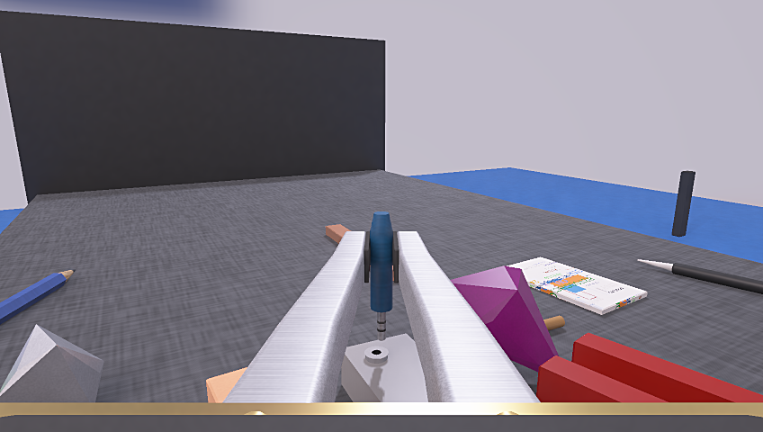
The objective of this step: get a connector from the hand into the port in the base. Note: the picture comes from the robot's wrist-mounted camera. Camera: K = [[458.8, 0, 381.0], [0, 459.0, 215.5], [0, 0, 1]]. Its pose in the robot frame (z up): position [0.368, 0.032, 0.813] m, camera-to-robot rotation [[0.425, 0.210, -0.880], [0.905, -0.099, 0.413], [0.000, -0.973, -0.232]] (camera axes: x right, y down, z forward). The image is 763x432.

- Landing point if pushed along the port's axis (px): (381, 352)
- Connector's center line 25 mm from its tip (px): (381, 281)

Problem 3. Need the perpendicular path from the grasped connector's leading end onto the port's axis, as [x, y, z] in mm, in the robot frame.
[-0.9, -1.9, 0.0]
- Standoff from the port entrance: 5.8 mm
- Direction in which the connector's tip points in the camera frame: [0.00, 0.97, 0.23]
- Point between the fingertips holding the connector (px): (381, 246)

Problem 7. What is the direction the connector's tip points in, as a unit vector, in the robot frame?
[0.00, 0.00, -1.00]

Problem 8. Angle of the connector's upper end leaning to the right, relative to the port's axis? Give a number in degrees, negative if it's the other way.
0

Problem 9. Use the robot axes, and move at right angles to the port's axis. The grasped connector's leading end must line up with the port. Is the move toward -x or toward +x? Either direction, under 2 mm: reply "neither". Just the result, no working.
neither
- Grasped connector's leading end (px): (381, 339)
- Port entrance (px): (376, 352)
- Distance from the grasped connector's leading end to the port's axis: 2.1 mm
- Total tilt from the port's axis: 0°
